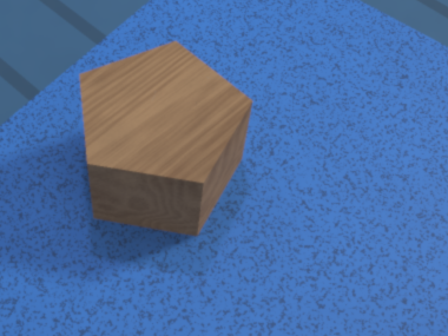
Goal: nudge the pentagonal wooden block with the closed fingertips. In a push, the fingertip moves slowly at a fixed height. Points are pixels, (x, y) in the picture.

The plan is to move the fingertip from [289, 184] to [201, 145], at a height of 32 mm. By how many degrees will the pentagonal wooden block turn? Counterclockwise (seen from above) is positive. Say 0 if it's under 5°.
0
